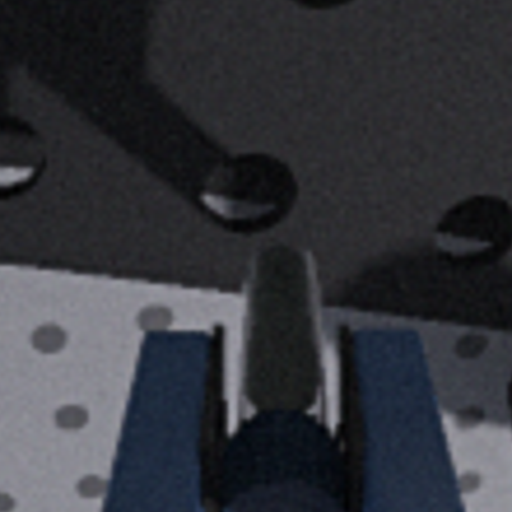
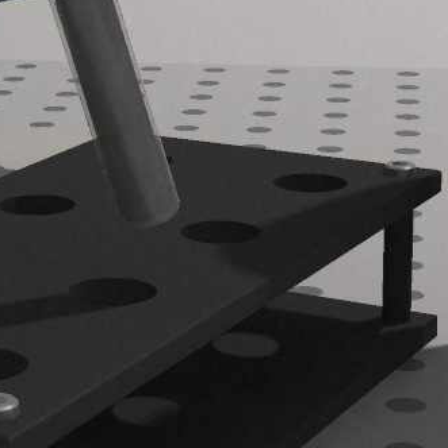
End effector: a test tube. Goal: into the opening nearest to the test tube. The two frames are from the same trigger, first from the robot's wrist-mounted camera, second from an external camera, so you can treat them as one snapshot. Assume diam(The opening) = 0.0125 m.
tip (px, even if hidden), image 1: [281, 269]
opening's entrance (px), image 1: [250, 194]
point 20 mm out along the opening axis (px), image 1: [273, 282]
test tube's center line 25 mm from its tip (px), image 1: [282, 354]
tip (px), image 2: [150, 216]
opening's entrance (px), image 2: [112, 291]
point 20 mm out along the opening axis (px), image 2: [110, 151]
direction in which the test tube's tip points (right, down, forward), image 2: [0.28, 0.91, 0.31]
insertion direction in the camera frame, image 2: [0.01, 0.97, 0.23]
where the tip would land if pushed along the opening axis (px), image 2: [150, 288]
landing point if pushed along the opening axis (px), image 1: [268, 224]
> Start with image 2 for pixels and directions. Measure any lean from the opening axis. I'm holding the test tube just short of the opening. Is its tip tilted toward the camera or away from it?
Away from the camera.
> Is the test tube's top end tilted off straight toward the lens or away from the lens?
Toward the lens, 5 degrees.
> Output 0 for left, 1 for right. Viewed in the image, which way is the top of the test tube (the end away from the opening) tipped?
0
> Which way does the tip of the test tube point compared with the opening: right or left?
Right
